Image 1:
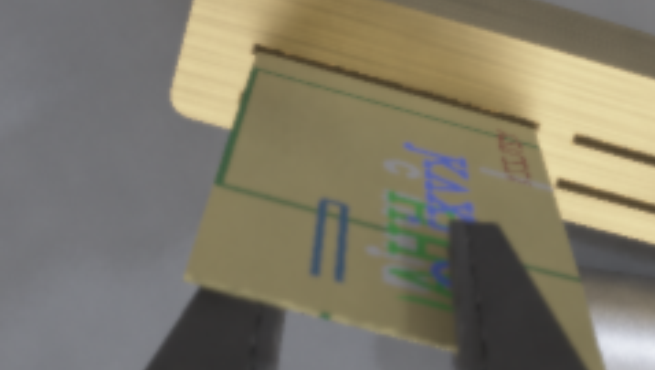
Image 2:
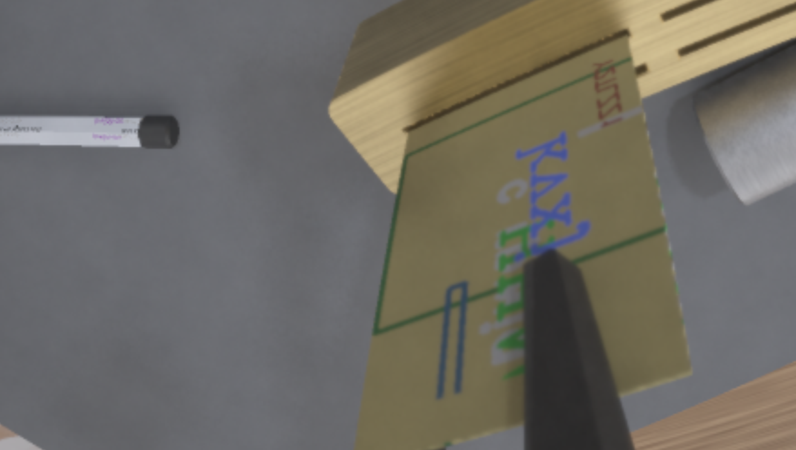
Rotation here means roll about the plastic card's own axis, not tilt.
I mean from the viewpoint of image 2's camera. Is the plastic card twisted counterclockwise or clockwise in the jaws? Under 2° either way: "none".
clockwise

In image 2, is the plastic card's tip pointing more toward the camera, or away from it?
away

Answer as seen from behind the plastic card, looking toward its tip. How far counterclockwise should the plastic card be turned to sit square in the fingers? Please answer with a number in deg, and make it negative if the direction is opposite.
15

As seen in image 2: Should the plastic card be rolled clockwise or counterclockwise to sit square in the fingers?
counterclockwise

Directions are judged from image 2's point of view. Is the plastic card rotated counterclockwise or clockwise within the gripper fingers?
clockwise
